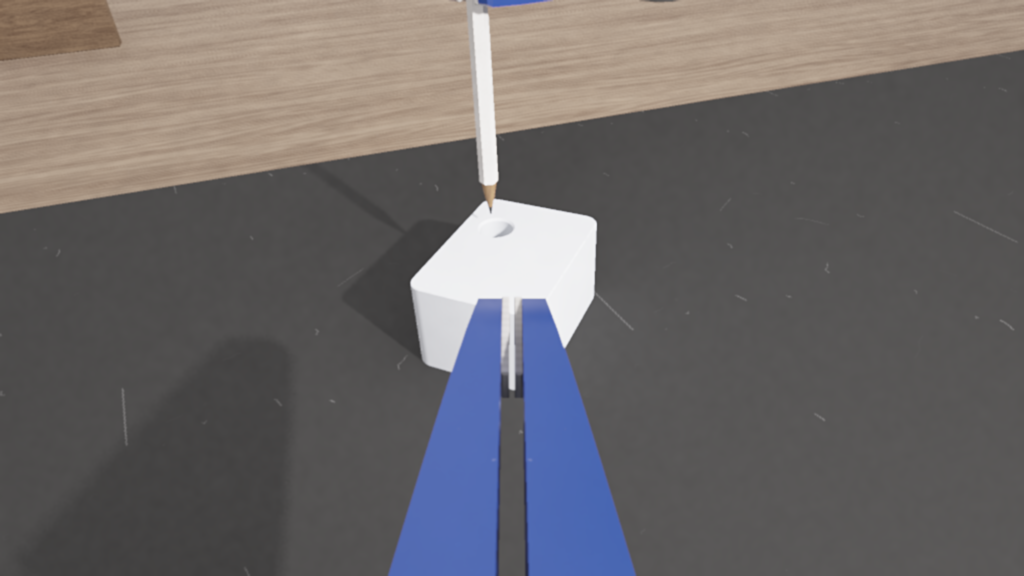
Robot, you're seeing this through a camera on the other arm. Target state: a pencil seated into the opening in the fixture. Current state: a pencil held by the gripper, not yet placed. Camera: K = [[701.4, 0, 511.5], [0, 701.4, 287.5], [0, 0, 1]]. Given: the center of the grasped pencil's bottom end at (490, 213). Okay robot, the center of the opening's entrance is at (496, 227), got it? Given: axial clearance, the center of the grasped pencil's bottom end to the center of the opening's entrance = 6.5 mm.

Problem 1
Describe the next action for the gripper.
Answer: It's lined up and straight, so slide it straight in.
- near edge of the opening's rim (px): (496, 236)
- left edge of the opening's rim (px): (479, 228)
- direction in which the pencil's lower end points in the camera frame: [0.04, 0.80, 0.60]
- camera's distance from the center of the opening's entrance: 31.2 cm
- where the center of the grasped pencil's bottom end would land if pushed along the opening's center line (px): (491, 226)
